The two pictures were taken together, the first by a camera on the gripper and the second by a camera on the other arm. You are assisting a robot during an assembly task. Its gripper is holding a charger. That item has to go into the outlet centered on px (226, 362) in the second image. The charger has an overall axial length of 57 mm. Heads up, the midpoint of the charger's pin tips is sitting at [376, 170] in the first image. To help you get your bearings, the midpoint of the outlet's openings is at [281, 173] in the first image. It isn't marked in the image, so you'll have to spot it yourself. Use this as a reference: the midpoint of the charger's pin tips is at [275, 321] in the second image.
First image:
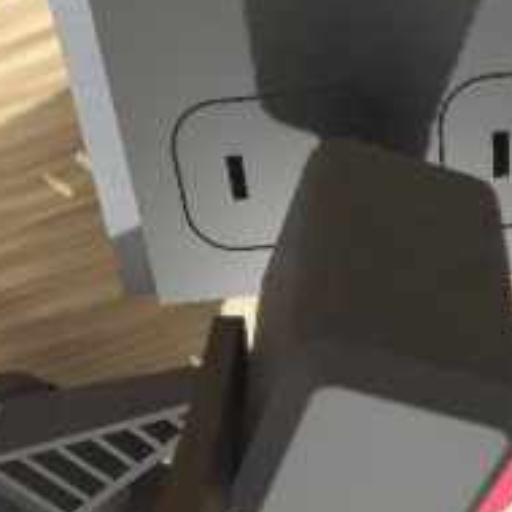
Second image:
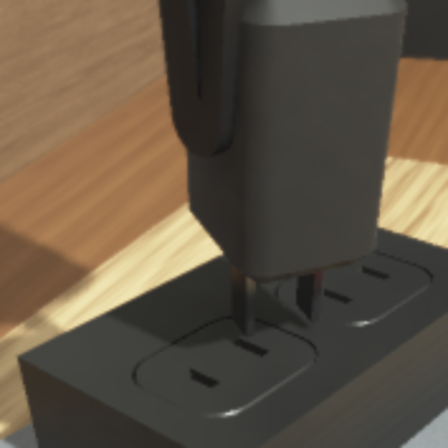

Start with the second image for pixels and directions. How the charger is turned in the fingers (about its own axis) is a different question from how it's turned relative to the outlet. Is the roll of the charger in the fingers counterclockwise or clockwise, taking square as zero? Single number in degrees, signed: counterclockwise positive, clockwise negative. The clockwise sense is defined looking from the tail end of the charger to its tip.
-20
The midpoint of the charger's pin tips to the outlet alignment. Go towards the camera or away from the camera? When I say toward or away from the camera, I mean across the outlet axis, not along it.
towards
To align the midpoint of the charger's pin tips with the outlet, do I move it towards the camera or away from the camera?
towards
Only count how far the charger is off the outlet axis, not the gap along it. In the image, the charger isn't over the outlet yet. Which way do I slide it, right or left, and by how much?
Left, 8.8 mm
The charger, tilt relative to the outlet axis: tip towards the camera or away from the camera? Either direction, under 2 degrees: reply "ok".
away
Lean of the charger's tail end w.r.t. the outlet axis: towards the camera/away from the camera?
towards
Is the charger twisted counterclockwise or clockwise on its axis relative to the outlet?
clockwise
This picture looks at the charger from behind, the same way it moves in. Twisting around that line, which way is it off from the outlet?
Clockwise.
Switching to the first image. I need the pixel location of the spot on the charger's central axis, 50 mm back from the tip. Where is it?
[375, 435]
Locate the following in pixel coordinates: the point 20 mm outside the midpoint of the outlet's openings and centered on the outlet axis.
[272, 245]
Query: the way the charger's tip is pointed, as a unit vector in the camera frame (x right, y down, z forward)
[0.02, -0.61, 0.80]
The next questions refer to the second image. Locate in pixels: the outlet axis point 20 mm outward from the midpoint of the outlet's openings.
[219, 252]
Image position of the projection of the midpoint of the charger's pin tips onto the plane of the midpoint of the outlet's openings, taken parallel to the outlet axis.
[275, 331]
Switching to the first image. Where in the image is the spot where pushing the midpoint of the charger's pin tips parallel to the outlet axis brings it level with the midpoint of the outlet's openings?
[376, 163]
